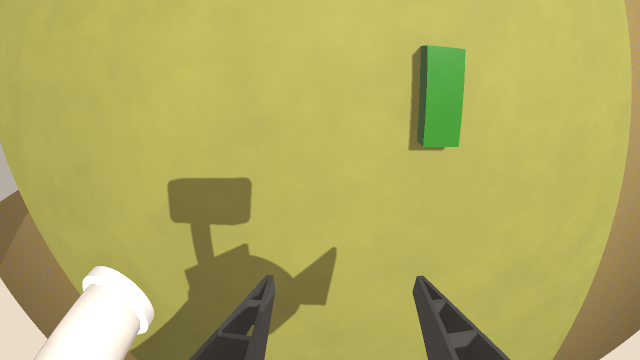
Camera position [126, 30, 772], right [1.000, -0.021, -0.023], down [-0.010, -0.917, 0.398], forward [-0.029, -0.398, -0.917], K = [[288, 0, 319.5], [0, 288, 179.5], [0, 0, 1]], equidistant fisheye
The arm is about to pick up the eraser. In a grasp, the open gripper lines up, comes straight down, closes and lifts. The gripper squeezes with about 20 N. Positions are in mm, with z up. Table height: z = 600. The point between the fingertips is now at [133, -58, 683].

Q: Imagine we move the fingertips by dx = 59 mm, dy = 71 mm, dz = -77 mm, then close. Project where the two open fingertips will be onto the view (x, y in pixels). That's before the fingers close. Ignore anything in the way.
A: [389, 90] and [480, 99]

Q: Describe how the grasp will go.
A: It's held firmly, and lifts cleanly.
